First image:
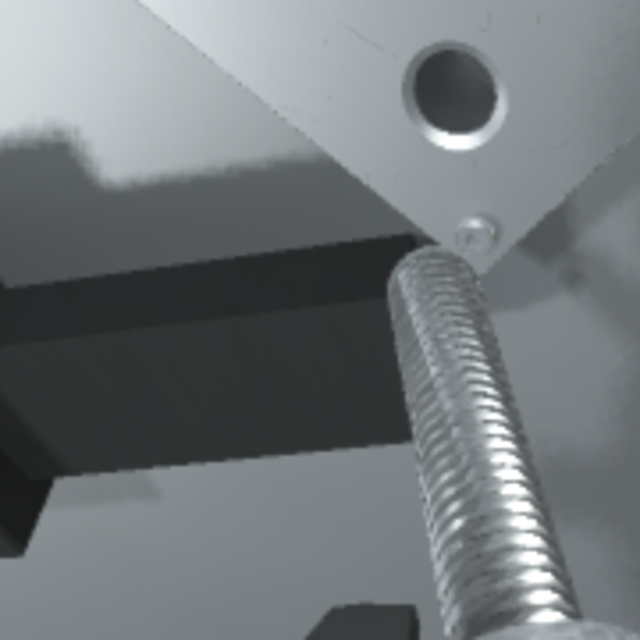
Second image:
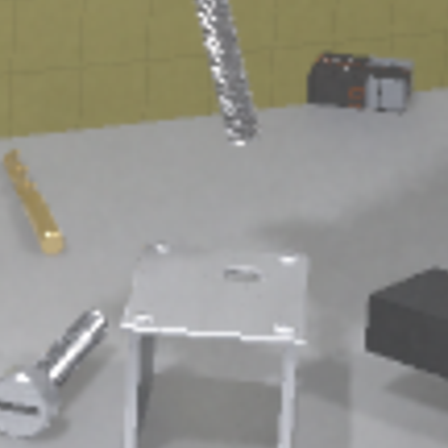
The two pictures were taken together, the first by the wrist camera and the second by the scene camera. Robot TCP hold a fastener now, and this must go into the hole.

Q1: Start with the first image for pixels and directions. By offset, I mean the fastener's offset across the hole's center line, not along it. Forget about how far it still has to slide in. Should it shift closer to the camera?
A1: No
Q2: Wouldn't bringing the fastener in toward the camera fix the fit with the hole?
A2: No
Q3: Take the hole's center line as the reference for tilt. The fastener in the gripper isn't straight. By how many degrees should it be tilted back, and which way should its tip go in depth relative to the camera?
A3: 13.0°, tip toward the camera
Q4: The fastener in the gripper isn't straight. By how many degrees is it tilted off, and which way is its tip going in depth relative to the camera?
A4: 13.0°, tip away from the camera
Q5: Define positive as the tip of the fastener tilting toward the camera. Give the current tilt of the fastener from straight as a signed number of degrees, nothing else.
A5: -13.0
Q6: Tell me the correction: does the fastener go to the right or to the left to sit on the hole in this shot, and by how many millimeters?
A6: To the left, 1.0 millimeters
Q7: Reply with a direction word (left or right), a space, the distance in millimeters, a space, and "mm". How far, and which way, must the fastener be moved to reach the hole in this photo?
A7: left 1.0 mm
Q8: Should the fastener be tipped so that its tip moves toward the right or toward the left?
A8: Its tip should move toward the right.
